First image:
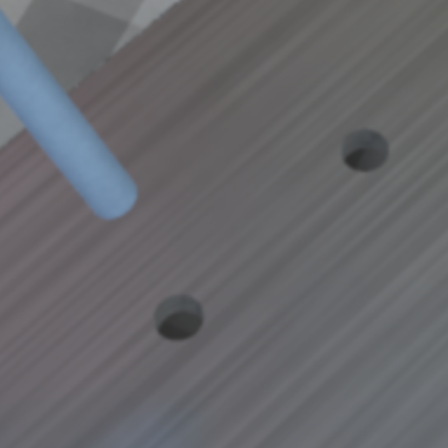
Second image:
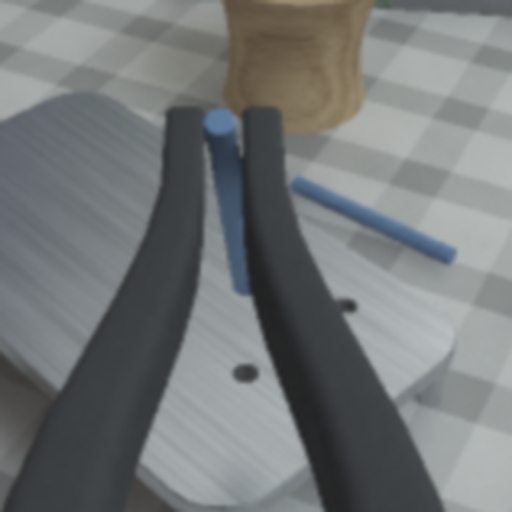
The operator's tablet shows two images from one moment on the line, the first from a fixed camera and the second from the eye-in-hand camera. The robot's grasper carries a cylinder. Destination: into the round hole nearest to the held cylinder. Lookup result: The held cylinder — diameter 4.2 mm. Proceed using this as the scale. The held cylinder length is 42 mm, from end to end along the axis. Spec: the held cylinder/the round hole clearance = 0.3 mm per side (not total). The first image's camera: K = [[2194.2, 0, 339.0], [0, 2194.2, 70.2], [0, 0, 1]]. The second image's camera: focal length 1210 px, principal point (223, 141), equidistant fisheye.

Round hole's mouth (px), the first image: (178, 317)
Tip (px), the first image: (115, 199)
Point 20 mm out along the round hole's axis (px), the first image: (155, 219)
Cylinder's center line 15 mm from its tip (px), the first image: (39, 102)
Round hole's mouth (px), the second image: (245, 373)
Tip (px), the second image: (245, 285)
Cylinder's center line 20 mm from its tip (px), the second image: (234, 215)
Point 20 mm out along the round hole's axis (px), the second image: (247, 288)
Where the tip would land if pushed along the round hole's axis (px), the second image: (244, 386)
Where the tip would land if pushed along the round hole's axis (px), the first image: (145, 316)
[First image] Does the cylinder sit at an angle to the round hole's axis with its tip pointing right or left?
Right
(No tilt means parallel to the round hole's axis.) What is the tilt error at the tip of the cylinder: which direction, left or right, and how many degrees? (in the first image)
Right, 16°
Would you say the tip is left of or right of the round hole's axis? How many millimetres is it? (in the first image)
3.0 mm left
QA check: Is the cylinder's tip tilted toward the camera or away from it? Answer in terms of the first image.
The tip is tilted 9° toward the camera.
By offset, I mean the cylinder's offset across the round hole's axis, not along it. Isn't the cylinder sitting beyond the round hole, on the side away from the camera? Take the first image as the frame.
Yes
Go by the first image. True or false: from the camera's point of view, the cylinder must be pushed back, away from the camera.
False
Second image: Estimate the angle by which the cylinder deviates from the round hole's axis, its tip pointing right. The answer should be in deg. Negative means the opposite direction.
5
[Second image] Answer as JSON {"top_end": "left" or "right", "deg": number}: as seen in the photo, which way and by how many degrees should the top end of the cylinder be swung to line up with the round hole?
{"top_end": "right", "deg": 5}
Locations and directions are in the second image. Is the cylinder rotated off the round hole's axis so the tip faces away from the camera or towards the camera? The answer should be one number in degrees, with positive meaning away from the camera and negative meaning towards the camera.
17
